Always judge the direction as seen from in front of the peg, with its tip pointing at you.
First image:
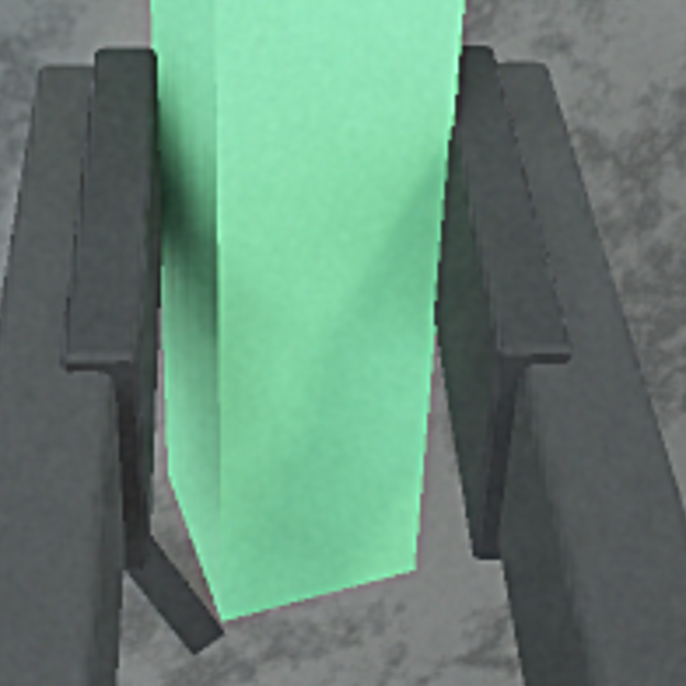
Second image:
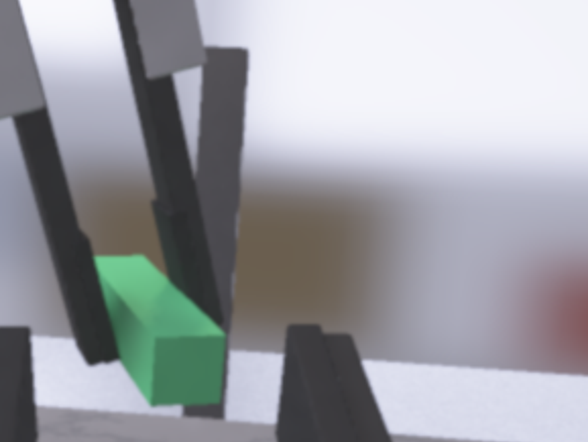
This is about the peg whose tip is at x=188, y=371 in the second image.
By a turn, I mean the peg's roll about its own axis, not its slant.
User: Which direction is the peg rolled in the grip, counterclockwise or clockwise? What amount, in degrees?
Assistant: Clockwise, 16 degrees

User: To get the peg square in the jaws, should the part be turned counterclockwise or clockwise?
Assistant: Counterclockwise
